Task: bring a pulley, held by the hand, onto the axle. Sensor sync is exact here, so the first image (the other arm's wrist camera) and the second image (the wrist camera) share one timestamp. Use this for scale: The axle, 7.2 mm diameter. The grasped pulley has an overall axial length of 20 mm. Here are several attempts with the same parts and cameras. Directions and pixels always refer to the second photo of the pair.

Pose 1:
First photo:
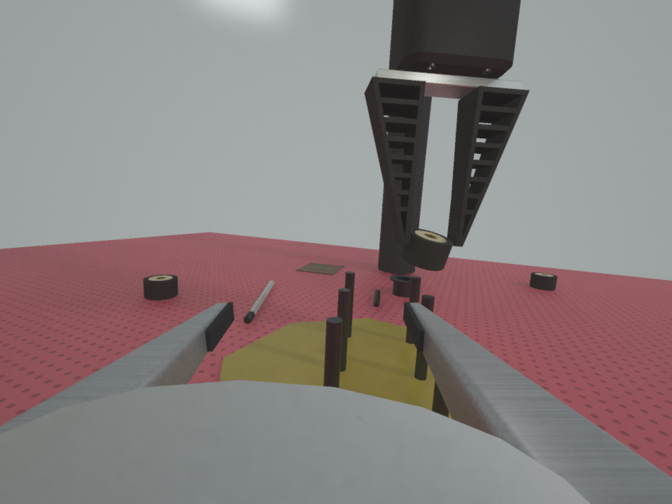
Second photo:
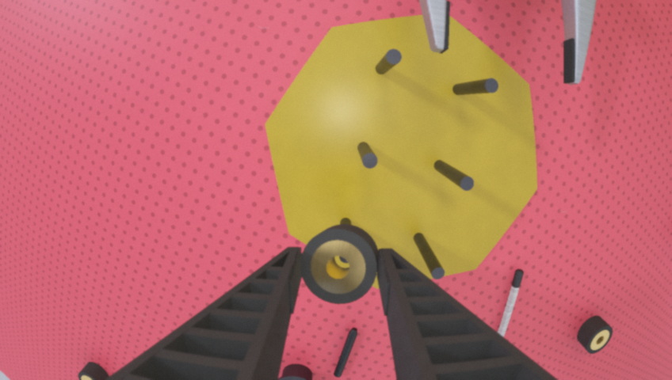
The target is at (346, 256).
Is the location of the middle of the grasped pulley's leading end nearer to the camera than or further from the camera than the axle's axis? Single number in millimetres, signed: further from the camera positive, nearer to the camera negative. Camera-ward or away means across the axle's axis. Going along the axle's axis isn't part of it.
-6

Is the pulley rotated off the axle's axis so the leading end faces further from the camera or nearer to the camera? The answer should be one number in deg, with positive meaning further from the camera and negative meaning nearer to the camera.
+14

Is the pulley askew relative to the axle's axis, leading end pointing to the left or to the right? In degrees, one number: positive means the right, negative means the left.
+9

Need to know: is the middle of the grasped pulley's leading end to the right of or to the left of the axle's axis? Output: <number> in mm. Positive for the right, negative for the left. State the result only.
-1
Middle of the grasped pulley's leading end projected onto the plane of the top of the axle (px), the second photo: (344, 246)
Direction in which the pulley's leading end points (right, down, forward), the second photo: [0.17, -0.01, 0.98]

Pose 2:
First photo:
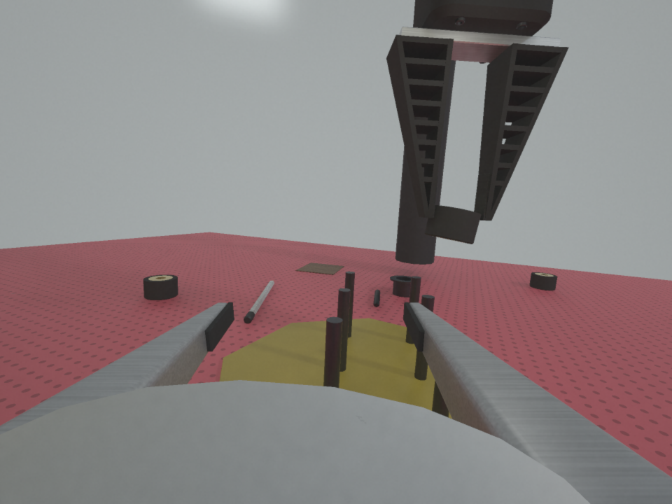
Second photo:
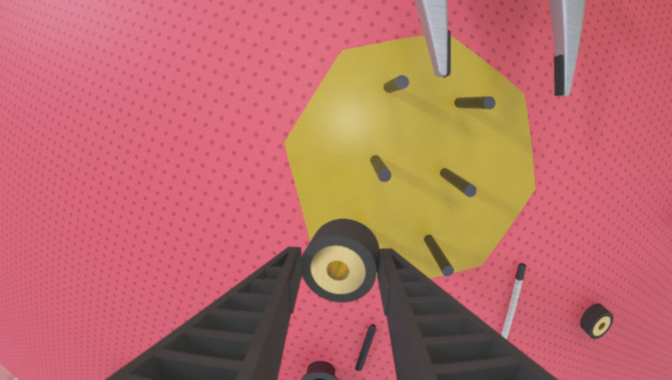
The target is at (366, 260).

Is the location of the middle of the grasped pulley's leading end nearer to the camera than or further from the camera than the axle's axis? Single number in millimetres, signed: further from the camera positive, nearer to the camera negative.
-21

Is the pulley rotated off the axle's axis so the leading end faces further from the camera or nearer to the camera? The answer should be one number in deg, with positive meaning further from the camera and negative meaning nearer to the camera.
-1

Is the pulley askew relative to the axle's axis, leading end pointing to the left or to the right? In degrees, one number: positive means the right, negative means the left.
+10

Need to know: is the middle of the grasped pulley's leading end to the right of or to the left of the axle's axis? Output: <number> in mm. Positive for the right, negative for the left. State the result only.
-10
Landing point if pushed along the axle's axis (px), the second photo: (345, 226)
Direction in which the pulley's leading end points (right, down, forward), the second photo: [0.18, -0.27, 0.95]
